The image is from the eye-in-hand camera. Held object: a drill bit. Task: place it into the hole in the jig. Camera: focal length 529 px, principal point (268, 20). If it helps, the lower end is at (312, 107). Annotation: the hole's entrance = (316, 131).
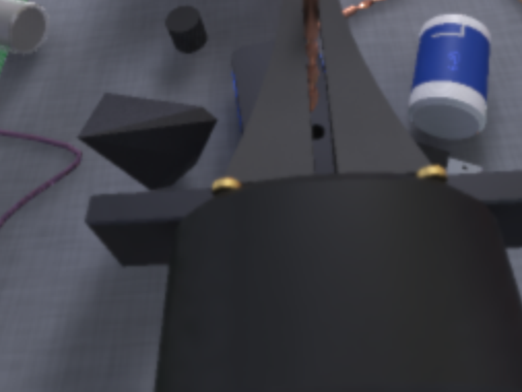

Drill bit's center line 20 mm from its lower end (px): (311, 66)
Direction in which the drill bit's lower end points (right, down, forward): [0.06, 0.73, 0.68]
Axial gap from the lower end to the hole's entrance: 22 mm
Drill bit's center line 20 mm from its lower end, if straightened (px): (306, 72)
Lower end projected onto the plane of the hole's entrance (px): (316, 140)

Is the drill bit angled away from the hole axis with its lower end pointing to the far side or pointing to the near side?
Near side

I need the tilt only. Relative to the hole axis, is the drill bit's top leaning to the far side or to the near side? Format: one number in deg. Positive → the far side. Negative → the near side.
6

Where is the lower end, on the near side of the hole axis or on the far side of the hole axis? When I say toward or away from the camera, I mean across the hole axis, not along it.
Near side

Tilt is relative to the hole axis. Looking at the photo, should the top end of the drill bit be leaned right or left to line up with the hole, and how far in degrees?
Left, 5°

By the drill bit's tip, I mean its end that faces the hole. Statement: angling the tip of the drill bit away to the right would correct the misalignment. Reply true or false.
true
